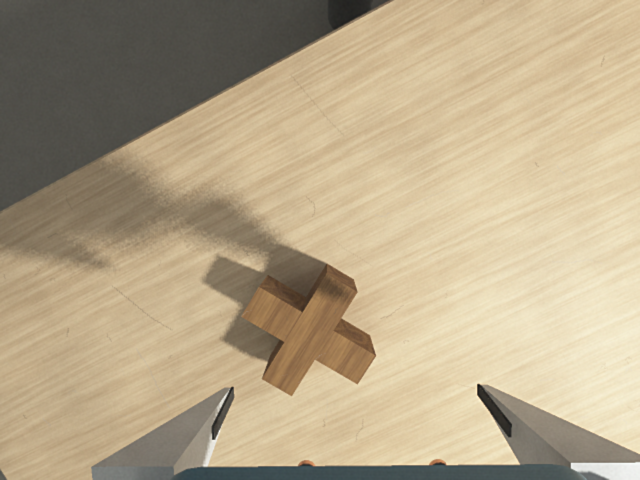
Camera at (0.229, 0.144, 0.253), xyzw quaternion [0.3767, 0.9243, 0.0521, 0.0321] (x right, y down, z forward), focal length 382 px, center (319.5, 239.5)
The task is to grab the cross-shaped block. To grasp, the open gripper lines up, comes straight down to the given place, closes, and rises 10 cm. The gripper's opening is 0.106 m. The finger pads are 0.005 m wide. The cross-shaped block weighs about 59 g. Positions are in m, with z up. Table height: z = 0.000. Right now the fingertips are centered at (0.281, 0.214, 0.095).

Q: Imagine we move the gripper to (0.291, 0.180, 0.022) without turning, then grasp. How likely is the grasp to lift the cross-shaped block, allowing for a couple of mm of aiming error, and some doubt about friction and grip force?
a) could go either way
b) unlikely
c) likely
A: c
